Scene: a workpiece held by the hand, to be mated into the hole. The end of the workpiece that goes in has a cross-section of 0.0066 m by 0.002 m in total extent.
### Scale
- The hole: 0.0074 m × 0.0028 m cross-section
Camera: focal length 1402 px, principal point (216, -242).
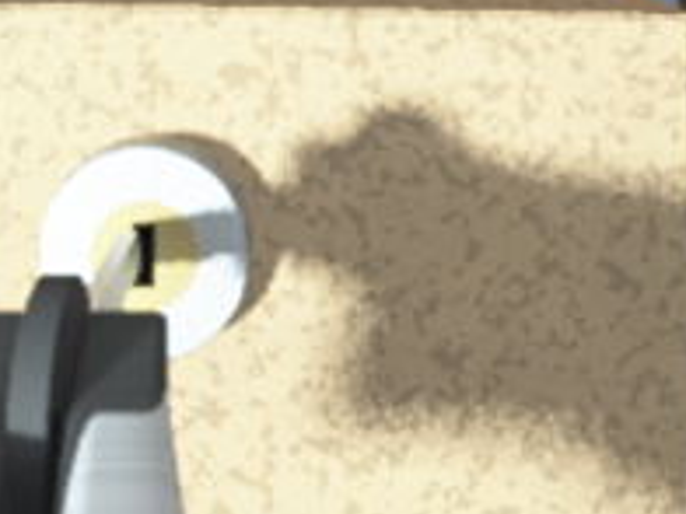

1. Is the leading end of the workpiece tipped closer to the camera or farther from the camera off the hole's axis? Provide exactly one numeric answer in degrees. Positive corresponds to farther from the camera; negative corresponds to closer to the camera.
-1.0
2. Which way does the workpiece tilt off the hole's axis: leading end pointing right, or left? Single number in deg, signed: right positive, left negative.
2.5
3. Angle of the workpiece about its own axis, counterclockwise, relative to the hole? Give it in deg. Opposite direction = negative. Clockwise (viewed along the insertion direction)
0.7
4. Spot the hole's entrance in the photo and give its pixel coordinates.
(143, 255)
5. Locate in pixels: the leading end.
(131, 255)
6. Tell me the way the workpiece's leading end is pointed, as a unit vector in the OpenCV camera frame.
[0.09, 0.05, 0.99]
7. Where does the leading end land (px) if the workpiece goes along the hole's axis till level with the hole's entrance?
(131, 254)
